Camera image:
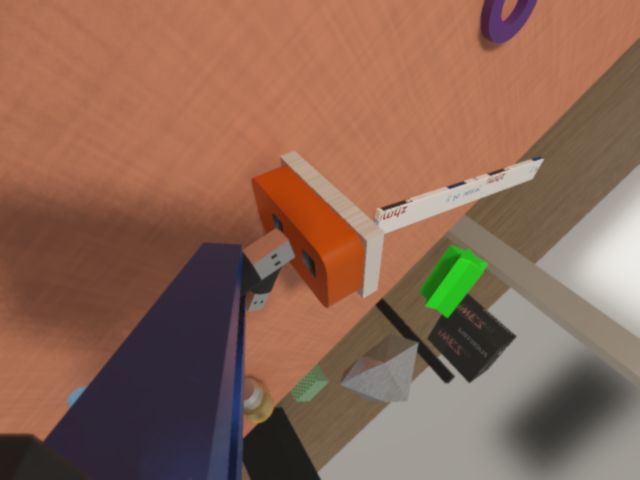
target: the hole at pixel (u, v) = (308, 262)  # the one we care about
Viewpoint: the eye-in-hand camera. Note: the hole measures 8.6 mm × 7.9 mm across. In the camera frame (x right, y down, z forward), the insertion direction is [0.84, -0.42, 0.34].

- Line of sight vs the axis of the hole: 73.6°
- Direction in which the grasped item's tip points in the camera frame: [0.80, -0.55, 0.24]
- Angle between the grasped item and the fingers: 57.3°
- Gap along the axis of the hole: 6 mm
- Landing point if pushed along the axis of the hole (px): (303, 232)
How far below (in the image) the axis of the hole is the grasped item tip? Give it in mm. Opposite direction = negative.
-9
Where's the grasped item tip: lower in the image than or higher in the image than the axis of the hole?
Higher
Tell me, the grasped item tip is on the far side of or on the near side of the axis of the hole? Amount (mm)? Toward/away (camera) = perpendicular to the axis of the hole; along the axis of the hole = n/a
Near side, 10 mm
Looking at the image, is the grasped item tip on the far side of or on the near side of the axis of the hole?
Near side
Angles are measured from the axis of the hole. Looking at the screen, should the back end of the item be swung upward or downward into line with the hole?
upward
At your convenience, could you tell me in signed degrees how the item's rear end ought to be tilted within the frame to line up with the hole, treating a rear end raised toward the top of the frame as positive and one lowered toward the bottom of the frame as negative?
+7.6°
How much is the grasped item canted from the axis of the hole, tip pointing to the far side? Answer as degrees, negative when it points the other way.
-5.8
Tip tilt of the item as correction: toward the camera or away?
As correction, the tip should be tilted 5.8° away from the camera.
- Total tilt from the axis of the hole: 9.5°
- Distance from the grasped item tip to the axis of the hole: 13 mm
